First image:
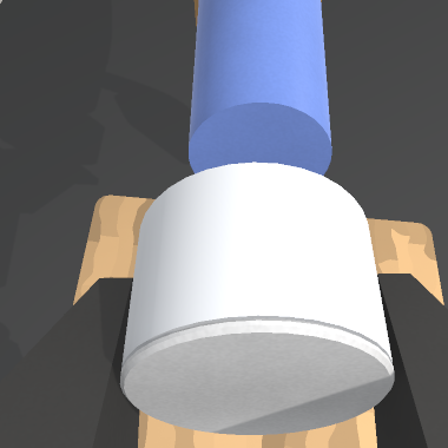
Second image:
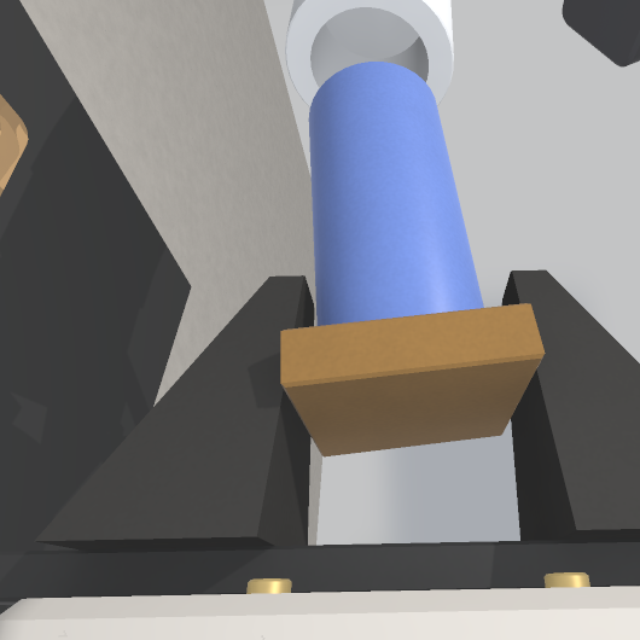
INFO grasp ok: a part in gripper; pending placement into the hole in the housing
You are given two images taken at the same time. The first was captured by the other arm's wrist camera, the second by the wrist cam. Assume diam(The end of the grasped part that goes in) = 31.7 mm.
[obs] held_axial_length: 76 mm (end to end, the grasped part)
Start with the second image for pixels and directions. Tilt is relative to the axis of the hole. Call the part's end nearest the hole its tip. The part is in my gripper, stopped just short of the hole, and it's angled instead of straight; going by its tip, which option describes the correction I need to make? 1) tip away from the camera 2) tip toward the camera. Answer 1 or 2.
2

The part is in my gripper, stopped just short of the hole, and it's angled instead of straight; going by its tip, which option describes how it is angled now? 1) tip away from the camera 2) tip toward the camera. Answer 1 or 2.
1

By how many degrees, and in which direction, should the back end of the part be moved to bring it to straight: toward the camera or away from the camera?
2°, away from the camera

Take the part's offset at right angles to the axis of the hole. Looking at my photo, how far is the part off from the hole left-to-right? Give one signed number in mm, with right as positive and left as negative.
+2.0 mm

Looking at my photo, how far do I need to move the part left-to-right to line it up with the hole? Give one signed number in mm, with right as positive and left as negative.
-2.0 mm

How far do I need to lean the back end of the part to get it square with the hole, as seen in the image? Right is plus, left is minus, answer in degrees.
-8°

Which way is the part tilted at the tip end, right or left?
Left

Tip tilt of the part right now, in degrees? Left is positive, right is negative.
+8°

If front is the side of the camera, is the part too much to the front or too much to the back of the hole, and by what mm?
Too much to the front, 1.9 mm.

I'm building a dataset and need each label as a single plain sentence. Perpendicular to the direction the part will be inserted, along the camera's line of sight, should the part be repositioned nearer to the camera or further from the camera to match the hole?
It should be repositioned further from the camera.

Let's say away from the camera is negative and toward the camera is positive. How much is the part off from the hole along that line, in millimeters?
+1.9 mm
